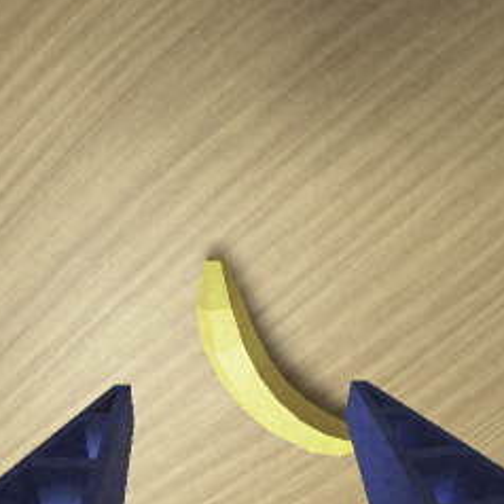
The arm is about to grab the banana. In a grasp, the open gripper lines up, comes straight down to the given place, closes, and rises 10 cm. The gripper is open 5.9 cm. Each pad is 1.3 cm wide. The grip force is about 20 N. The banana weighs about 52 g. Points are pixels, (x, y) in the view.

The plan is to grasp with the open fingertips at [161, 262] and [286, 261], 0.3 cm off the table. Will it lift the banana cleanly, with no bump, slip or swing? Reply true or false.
true
